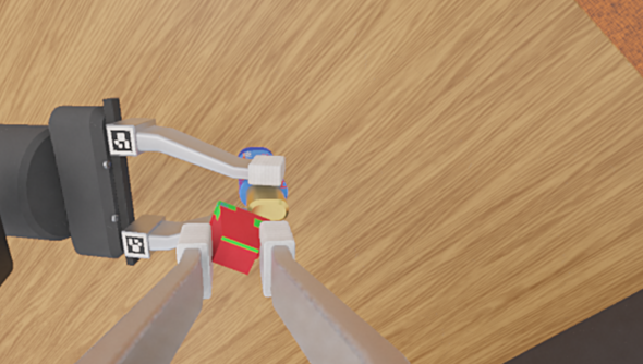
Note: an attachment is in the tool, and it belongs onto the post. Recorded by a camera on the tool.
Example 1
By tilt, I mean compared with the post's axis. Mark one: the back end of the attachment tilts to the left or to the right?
left
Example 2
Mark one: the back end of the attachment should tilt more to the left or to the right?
right
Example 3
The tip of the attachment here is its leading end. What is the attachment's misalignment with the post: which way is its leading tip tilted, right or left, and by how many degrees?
Right, 2 degrees
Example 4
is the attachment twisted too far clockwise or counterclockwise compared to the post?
clockwise
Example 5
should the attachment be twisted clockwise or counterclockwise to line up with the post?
counterclockwise
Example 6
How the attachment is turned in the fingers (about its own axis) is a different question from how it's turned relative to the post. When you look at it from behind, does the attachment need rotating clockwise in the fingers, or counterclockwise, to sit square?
counterclockwise
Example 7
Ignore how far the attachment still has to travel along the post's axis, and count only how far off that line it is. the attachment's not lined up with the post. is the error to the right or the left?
to the left
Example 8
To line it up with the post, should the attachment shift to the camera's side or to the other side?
the other side
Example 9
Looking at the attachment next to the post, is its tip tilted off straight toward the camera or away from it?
Its tip is tilted off away from the camera.
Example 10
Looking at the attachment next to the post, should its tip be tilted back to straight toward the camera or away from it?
Its tip should be tilted back toward the camera.
